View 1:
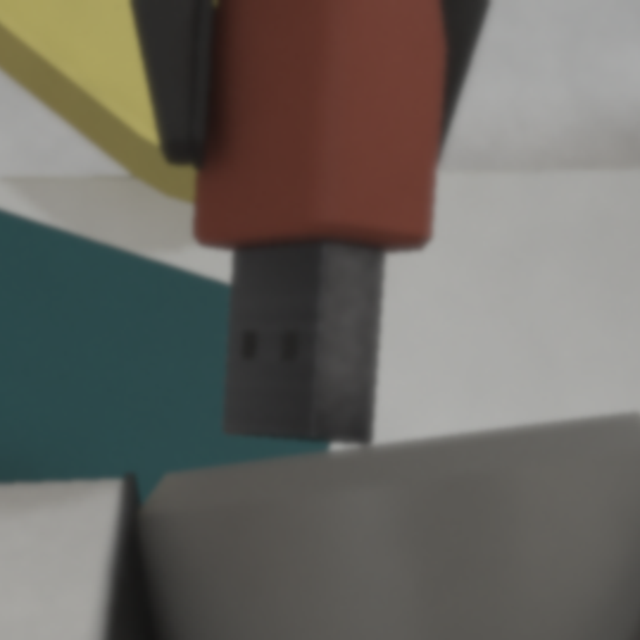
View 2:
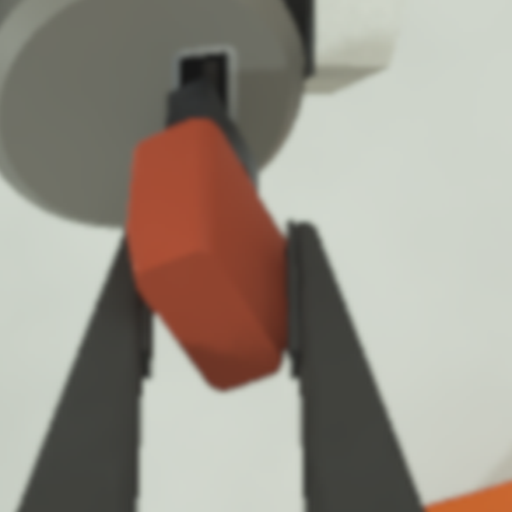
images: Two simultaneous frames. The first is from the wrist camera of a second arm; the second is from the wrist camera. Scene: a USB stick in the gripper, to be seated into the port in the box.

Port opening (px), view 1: [310, 455]
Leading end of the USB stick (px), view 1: [295, 439]
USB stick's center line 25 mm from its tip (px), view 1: [320, 33]
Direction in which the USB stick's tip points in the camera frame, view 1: [-0.08, 0.99, 0.11]
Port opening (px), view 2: [204, 106]
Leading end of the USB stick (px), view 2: [213, 128]
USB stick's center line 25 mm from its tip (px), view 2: [212, 288]
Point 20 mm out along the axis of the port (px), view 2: [247, 229]
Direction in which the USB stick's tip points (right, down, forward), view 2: [0.00, -0.62, 0.78]
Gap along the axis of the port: 1.2 mm
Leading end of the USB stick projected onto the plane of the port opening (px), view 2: [211, 122]
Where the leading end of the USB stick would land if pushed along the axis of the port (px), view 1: [297, 457]
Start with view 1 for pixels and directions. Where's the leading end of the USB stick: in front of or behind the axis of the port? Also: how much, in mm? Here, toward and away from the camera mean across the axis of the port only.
Behind, 2.0 mm
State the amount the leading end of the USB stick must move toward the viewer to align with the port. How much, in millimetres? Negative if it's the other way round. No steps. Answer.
2.0
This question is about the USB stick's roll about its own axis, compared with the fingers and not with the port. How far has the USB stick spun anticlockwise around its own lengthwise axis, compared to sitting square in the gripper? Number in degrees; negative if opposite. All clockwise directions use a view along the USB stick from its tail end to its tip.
27
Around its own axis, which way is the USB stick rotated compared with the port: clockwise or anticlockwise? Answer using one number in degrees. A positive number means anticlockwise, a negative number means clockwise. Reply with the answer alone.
27
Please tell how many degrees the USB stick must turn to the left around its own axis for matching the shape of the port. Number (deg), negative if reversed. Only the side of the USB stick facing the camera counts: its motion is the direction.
27
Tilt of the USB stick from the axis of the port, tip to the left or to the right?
Left
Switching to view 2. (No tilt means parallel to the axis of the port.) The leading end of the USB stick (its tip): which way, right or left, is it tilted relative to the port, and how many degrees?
Right, 11°
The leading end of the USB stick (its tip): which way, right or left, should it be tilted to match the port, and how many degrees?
Left, 11°
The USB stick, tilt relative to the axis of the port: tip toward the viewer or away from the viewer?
Away
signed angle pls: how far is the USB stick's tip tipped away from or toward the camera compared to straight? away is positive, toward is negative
+5°
